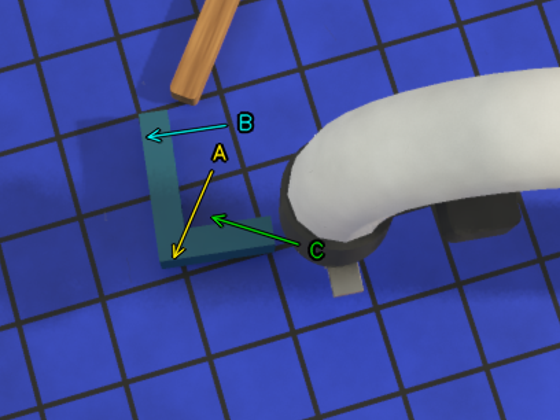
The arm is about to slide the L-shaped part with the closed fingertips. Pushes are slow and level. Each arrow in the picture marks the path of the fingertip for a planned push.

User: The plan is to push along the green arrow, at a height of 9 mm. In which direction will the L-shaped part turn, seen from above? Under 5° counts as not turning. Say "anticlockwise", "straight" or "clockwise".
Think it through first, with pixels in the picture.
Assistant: The push goes from [298, 244] to [212, 217].
In the picture, it goes mostly left.
The center of mass is at [188, 207].
The push's line passes through the center of mass.
Pushing left, through the center of mass, slides it with almost no turn.
Answer: straight
